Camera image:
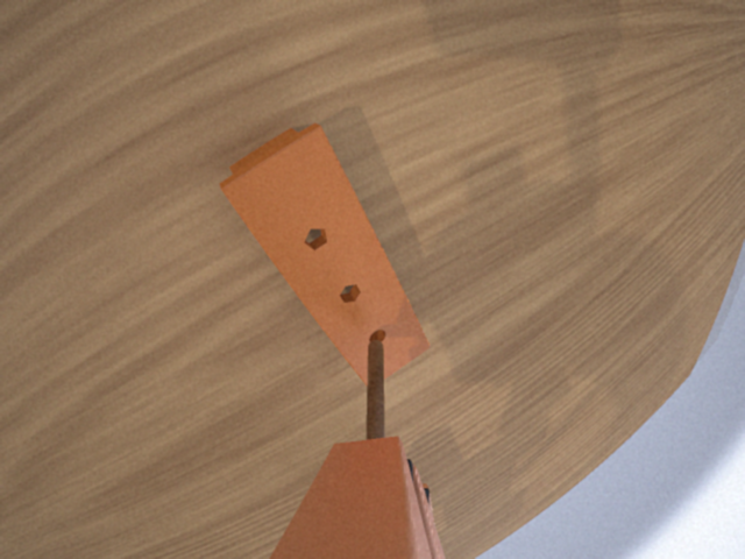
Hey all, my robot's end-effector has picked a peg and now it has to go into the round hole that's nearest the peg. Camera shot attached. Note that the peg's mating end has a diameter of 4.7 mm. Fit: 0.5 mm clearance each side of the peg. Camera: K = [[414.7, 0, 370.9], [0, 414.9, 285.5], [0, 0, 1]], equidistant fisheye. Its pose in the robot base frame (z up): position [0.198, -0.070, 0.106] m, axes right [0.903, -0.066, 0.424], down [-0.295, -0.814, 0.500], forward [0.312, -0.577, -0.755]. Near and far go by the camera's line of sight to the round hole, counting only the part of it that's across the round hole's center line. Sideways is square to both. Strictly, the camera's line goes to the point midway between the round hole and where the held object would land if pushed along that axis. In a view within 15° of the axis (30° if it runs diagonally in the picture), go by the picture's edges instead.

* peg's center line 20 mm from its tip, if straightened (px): (408, 386)
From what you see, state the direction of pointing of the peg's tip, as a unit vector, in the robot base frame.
[0.44, 0.12, -0.89]
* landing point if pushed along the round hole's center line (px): (370, 334)
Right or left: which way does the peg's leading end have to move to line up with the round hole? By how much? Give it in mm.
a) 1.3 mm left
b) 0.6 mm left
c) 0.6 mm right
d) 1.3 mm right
d
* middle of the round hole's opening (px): (377, 337)
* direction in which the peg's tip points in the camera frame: [0.01, -0.67, 0.74]
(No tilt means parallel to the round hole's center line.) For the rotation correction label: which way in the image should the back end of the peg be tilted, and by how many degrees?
Right, 27°
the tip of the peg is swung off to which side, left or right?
right
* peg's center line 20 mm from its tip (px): (375, 398)
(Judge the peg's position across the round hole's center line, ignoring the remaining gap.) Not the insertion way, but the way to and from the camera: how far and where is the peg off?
3.1 mm too close to the camera
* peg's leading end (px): (375, 341)
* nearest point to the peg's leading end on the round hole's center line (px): (383, 344)
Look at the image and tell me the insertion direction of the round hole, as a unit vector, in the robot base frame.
[0.00, 0.00, -1.00]
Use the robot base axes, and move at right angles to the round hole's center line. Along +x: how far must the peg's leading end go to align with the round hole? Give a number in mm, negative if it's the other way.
+2.4
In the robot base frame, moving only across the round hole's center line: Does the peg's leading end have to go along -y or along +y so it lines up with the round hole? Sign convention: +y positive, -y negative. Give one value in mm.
-2.3
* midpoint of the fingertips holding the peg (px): (378, 455)
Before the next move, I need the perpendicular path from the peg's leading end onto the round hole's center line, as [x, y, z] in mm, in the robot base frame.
[2.4, -2.3, 0.0]
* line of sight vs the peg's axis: 50 degrees
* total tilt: 27 degrees
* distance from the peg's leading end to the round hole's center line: 3.3 mm
